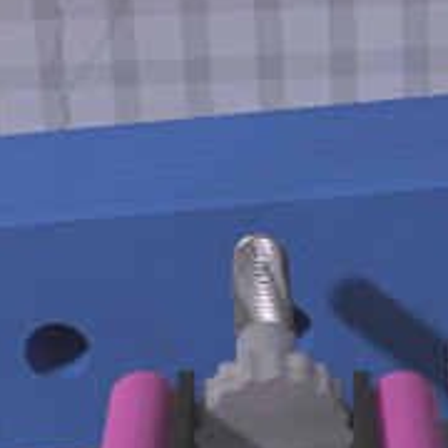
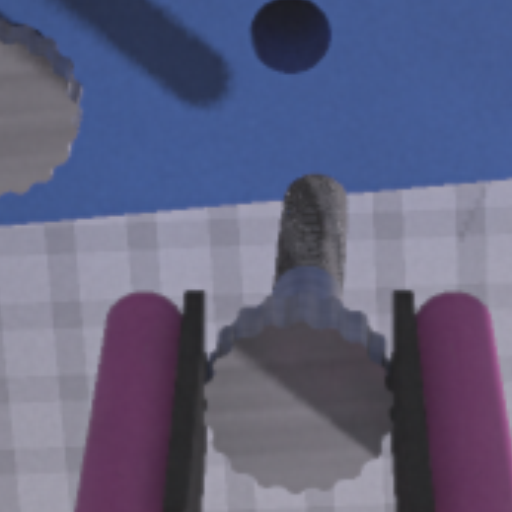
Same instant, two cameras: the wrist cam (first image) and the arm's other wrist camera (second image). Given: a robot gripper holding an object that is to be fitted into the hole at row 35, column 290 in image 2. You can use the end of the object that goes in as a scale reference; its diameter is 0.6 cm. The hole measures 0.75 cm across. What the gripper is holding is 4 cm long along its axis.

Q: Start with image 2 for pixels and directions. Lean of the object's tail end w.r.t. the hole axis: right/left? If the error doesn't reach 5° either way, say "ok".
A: ok
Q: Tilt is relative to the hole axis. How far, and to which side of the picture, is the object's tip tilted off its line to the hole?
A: 2° to the right
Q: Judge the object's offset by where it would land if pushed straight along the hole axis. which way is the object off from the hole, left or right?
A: right
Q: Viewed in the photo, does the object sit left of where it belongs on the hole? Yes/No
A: No
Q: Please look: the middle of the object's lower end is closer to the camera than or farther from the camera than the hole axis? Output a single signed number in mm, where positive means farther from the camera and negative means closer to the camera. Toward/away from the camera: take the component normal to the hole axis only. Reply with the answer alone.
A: 13.2
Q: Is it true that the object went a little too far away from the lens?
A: Yes
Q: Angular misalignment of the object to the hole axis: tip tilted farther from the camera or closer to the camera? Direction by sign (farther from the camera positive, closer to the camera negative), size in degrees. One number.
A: -1
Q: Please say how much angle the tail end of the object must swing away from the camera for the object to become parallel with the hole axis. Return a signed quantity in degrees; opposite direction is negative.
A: -1
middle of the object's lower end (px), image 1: [259, 258]
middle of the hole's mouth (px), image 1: [280, 332]
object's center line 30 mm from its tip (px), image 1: [270, 395]
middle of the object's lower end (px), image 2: [315, 202]
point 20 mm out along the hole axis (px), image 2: [289, 108]
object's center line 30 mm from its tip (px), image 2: [303, 351]
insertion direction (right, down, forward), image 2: [0.00, -0.35, 0.94]
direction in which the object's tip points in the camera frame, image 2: [0.04, -0.37, 0.93]
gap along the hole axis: 8.0 mm
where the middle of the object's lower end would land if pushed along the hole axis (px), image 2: [315, 170]
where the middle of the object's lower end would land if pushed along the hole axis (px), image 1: [260, 226]
